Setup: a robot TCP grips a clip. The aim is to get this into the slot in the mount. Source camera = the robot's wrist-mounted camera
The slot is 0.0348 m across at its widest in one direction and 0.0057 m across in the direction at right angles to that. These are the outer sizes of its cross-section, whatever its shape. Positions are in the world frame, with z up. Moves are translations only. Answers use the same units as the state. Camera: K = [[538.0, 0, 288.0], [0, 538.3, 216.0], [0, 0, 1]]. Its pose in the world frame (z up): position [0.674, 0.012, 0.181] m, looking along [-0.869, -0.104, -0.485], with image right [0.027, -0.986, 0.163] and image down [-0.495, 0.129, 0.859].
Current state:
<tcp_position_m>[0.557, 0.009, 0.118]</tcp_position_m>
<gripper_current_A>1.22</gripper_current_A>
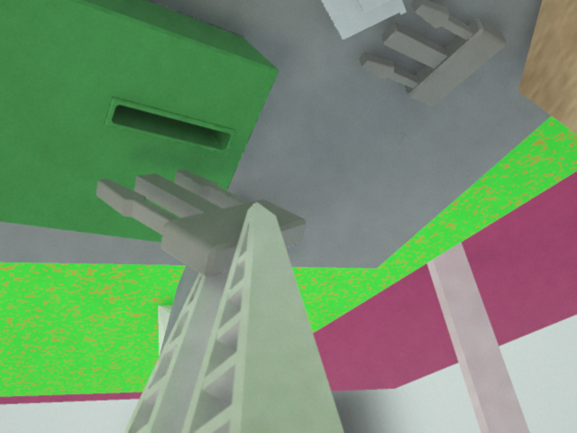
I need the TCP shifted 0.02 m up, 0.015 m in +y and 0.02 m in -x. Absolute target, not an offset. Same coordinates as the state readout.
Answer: [0.537, 0.024, 0.138]
